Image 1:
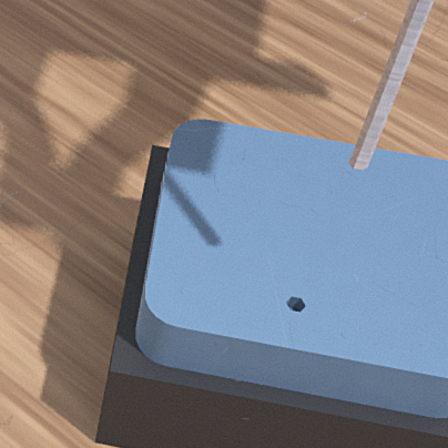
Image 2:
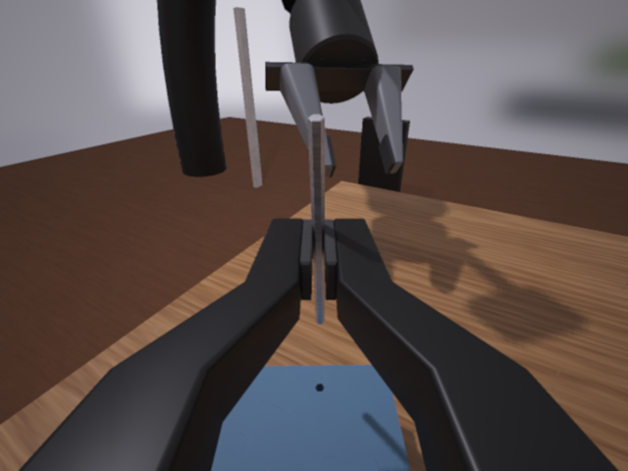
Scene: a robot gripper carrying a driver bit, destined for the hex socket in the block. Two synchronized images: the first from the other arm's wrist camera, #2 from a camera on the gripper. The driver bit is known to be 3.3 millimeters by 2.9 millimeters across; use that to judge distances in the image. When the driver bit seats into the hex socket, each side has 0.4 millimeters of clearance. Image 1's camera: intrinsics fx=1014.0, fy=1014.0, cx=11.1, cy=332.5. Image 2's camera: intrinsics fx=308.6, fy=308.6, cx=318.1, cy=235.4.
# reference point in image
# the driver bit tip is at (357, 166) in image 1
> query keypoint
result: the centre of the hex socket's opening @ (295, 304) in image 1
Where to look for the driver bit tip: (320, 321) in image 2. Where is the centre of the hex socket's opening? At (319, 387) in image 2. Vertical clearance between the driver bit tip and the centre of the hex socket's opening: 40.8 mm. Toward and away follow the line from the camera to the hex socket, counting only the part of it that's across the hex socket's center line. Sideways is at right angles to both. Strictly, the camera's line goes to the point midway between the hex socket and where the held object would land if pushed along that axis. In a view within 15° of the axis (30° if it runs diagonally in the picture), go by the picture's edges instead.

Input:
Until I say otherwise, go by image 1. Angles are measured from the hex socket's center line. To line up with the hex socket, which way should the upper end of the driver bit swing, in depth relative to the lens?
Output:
Toward the lens
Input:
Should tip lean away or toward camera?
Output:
away
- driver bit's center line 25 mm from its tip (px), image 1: (410, 31)
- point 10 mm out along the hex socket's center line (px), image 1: (309, 275)
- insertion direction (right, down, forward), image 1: [-0.02, 0.54, 0.84]
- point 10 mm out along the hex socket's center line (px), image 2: (319, 373)
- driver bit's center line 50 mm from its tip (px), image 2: (318, 216)
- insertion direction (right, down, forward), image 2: [0.00, 0.86, 0.51]
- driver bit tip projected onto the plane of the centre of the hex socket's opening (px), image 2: (319, 389)
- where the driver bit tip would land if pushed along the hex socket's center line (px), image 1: (296, 300)
